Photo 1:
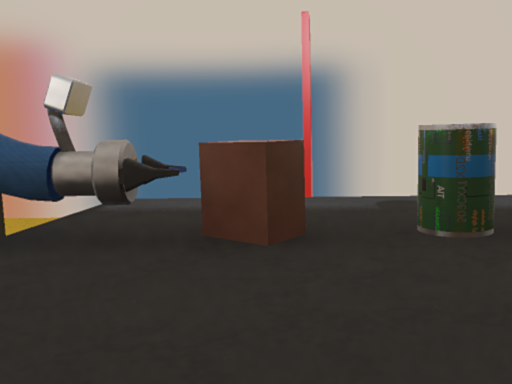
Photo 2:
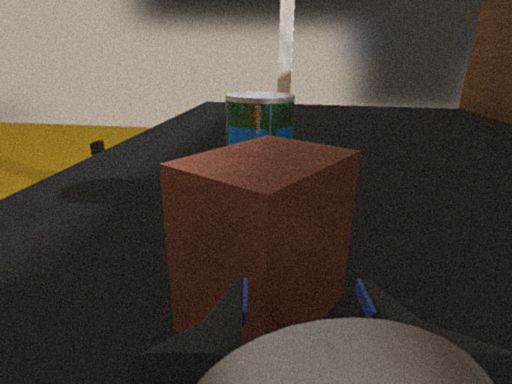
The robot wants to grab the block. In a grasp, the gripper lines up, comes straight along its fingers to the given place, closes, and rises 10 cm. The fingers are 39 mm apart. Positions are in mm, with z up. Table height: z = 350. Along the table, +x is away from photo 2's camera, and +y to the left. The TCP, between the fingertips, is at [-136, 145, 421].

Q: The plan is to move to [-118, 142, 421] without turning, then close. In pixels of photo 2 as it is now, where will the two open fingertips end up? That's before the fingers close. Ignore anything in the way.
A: [254, 256] and [349, 257]

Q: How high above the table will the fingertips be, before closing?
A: 71 mm

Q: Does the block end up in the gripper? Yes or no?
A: No
